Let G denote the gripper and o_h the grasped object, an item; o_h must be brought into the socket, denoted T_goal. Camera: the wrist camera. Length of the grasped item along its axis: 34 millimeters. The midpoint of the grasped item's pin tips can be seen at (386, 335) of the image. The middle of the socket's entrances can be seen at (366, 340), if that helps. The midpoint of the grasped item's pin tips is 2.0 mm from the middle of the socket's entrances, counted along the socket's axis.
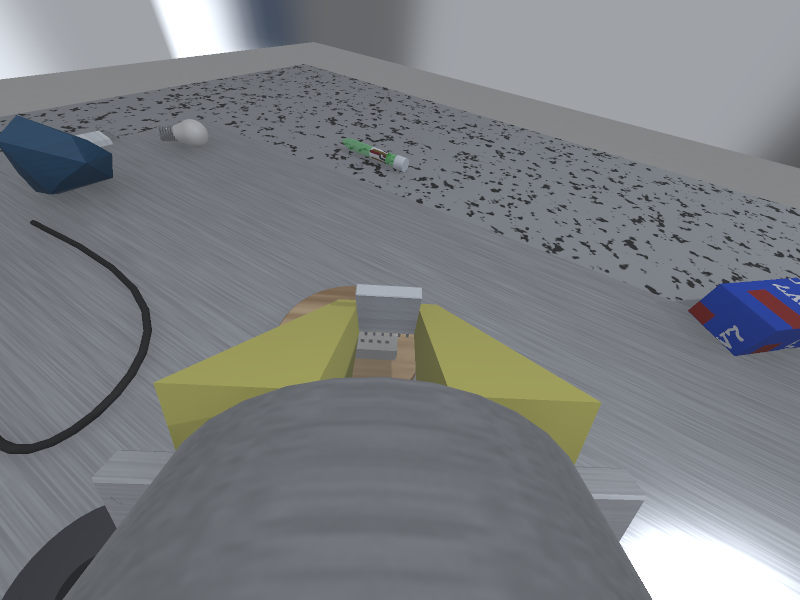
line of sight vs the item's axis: 26°
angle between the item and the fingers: 57°
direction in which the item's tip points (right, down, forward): [-0.06, 0.53, 0.84]
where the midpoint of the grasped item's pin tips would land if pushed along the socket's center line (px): (386, 337)
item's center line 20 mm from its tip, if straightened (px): (389, 304)
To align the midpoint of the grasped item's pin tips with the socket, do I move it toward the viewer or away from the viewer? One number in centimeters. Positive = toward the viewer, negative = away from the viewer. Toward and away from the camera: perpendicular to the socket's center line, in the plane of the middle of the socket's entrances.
0.2
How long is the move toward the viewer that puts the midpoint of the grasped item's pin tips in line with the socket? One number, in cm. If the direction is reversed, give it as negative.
0.2
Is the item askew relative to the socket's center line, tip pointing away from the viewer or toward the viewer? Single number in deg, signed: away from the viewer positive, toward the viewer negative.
10
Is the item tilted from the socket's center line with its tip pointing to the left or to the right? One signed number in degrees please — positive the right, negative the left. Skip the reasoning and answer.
2
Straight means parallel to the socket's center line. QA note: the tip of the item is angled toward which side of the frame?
Right
